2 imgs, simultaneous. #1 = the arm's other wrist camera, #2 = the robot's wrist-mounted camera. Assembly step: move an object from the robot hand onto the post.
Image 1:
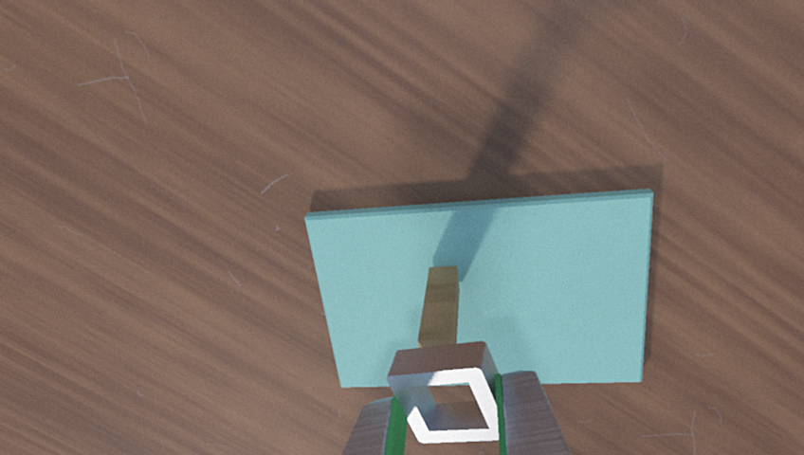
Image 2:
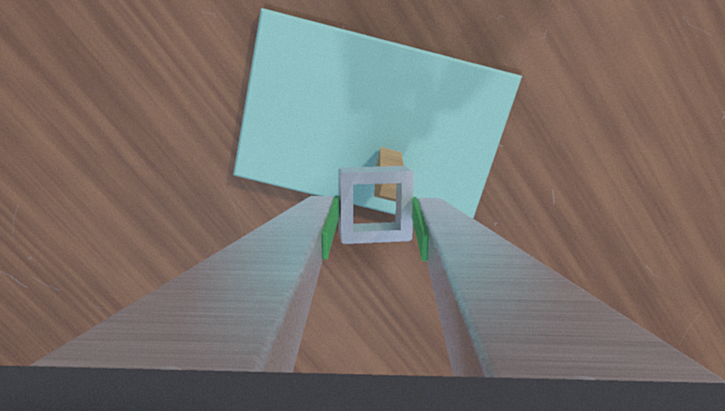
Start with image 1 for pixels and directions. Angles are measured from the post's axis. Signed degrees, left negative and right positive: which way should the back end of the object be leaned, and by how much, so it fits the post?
+8°

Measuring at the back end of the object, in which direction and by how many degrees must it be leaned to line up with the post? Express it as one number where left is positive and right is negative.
-8°

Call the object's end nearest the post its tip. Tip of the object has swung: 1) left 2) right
2

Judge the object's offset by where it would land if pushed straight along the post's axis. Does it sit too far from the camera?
No.

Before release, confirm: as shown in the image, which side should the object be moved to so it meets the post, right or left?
Left

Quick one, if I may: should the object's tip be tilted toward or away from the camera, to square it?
Away

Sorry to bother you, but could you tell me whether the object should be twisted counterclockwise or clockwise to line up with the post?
Clockwise

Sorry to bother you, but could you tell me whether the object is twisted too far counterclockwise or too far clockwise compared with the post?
Counterclockwise

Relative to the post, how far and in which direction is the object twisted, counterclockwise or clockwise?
It's twisted 13° counterclockwise.
